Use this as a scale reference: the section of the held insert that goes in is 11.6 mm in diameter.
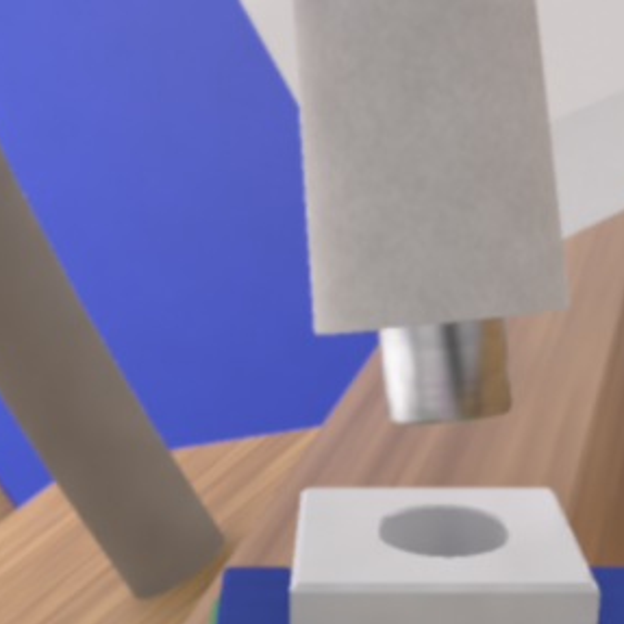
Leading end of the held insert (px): (449, 416)
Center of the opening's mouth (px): (443, 529)
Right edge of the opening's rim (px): (509, 531)
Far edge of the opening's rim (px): (444, 505)
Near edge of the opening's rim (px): (442, 555)
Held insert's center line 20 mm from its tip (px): (429, 194)
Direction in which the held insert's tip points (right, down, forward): [0.10, 0.98, 0.18]
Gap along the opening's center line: 13.0 mm
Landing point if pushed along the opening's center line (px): (445, 544)

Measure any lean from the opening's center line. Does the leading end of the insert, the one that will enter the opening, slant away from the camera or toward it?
toward

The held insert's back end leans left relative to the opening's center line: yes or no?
Yes

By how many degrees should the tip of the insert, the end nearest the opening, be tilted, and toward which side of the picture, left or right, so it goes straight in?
7.0° to the left

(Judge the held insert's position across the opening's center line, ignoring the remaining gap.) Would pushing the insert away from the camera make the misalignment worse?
No

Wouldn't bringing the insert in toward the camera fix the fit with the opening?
No
